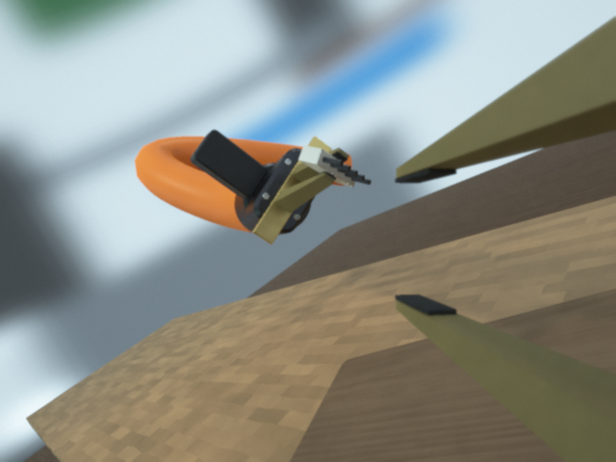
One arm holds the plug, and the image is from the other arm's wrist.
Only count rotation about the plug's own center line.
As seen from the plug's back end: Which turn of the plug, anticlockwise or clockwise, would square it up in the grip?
anticlockwise
